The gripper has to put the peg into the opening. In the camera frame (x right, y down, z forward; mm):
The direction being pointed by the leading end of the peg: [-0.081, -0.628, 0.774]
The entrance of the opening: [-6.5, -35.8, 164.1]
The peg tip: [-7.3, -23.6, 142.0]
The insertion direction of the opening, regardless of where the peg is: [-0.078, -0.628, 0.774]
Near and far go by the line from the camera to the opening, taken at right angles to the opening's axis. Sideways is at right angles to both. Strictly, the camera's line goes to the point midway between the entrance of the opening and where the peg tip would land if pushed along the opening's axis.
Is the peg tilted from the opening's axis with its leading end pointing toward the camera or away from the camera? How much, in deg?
0 deg
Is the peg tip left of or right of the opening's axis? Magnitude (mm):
Left, 2.5 mm
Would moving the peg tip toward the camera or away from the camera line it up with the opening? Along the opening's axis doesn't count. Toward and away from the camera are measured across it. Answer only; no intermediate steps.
Away
